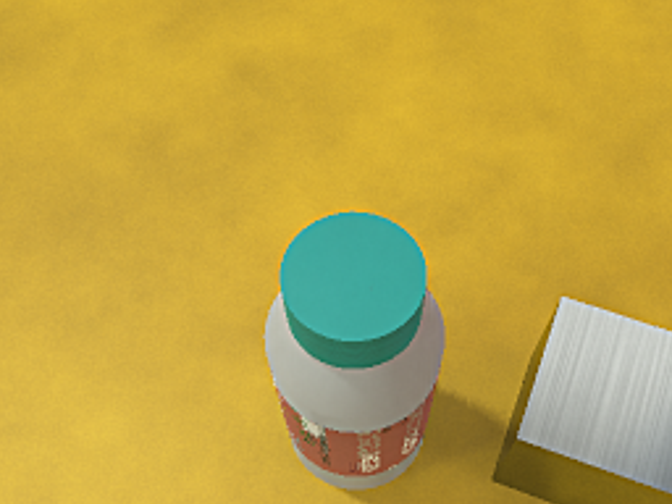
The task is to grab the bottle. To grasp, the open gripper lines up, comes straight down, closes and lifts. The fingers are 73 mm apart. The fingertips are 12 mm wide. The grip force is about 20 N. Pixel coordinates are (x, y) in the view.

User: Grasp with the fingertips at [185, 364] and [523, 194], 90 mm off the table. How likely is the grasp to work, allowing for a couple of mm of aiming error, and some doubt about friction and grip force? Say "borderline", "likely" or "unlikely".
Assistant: borderline
